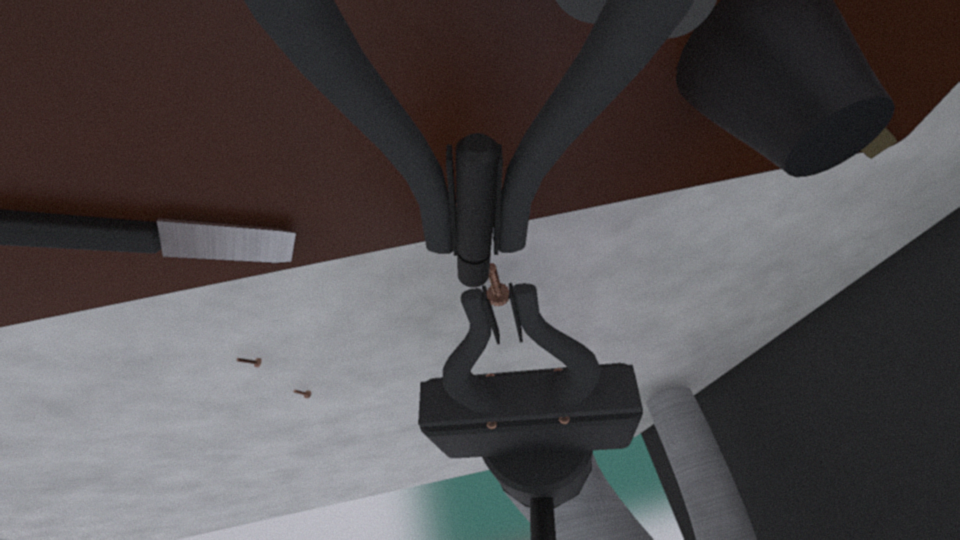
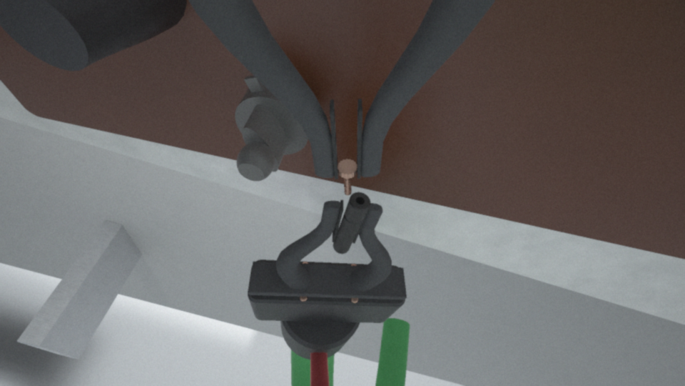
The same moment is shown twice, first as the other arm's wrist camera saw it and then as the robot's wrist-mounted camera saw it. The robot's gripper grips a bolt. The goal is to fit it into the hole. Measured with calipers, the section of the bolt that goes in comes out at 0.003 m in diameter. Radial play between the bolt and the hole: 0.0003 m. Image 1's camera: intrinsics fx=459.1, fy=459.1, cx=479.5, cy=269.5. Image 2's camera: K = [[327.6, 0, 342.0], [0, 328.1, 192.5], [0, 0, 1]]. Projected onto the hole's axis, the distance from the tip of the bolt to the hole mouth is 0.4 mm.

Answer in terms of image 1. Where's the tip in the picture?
x=491, y=266
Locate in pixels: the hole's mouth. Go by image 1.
x=473, y=275
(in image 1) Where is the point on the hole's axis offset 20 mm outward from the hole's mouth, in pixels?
x=471, y=311
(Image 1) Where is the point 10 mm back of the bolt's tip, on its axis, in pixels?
x=495, y=285
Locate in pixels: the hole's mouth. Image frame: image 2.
x=360, y=200
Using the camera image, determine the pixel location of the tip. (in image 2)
x=347, y=192
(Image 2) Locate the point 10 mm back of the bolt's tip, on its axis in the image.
x=347, y=177
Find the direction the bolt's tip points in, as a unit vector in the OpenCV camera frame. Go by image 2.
[0.03, 0.56, 0.83]
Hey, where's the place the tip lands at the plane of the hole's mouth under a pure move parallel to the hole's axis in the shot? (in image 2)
x=347, y=193
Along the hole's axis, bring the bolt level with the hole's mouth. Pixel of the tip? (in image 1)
x=491, y=266
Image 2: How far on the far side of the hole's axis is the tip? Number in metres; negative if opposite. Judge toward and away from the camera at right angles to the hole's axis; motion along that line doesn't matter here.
0.0013
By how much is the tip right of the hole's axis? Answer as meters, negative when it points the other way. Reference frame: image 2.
-0.0057
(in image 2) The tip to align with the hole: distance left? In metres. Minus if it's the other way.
-0.0057
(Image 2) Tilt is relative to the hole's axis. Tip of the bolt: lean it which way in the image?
Left
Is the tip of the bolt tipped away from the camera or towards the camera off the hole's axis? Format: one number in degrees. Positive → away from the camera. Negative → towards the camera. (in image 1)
-1.7
